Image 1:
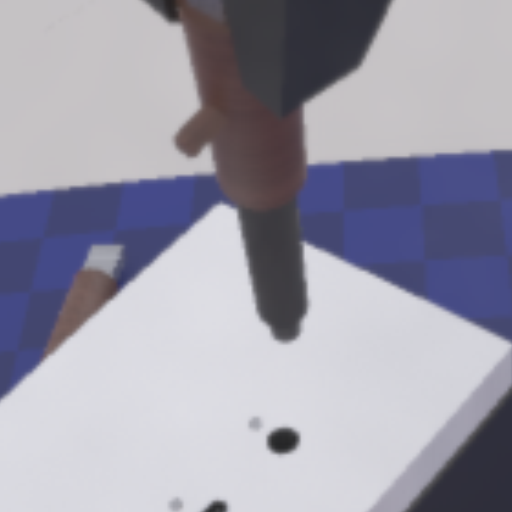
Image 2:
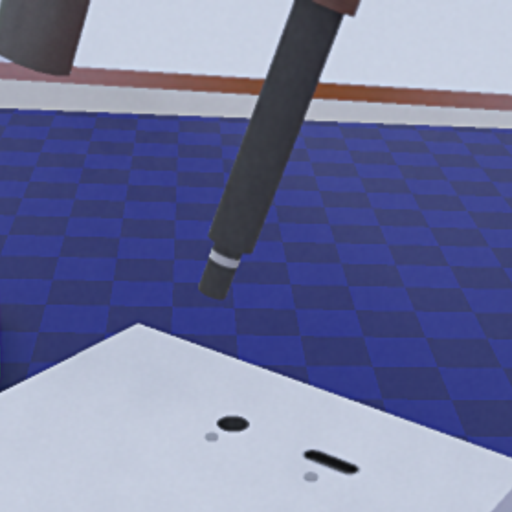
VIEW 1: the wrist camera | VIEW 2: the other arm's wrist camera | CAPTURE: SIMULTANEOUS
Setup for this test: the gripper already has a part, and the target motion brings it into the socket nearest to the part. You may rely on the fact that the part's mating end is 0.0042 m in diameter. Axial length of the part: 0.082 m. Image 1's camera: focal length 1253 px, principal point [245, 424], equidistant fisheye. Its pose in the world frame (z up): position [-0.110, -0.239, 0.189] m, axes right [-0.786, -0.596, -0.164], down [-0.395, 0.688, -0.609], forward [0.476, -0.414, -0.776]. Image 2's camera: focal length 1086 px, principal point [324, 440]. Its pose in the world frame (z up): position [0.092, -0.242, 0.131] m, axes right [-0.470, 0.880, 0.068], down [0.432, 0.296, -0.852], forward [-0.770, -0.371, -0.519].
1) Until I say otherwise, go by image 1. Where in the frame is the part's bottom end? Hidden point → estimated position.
[285, 329]
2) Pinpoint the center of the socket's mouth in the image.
[283, 440]
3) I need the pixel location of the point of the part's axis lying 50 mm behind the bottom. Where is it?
[255, 127]
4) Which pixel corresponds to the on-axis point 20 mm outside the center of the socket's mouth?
[261, 349]
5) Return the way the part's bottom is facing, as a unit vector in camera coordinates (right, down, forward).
[0.09, 0.32, 0.94]
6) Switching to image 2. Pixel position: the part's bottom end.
[211, 293]
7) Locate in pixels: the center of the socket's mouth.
[233, 423]
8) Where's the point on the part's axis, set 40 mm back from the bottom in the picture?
[316, 16]
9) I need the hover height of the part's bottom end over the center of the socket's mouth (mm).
19.9 mm
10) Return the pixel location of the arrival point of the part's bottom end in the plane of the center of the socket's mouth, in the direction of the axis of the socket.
[209, 413]
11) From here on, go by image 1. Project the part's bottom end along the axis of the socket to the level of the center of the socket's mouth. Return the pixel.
[304, 420]
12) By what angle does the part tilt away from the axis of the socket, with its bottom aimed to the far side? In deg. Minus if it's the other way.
20
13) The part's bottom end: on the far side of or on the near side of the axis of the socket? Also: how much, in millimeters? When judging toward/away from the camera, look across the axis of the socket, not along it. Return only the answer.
far side, 2.8 mm
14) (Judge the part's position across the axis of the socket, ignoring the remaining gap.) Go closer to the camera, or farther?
Closer.
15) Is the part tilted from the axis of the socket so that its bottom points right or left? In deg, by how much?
left, 1°
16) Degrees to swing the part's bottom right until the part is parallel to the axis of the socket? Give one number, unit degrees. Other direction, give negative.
1
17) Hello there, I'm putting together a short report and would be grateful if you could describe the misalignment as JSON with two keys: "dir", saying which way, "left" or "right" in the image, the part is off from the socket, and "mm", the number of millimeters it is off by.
{"dir": "right", "mm": 3.7}
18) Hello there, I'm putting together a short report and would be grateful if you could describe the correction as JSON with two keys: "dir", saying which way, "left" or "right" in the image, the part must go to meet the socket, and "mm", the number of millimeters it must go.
{"dir": "left", "mm": 3.7}
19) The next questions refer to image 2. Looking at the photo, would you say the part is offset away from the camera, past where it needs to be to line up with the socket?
Yes
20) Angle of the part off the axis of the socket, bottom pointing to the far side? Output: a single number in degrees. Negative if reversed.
-6
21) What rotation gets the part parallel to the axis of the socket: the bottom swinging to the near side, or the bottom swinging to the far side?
far side
